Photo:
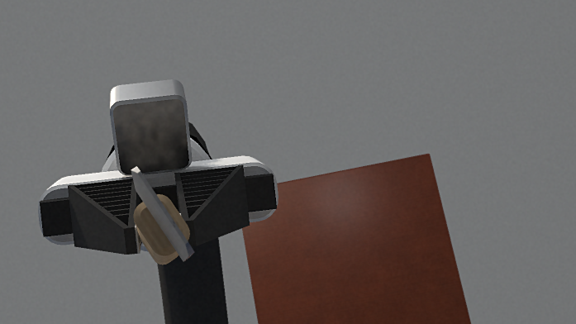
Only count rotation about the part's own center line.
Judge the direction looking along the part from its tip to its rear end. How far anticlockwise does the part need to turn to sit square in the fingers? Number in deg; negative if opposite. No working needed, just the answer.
-28
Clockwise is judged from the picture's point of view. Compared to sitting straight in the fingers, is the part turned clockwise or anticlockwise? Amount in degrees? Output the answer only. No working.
anticlockwise, 28°
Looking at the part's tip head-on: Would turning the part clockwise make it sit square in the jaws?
yes
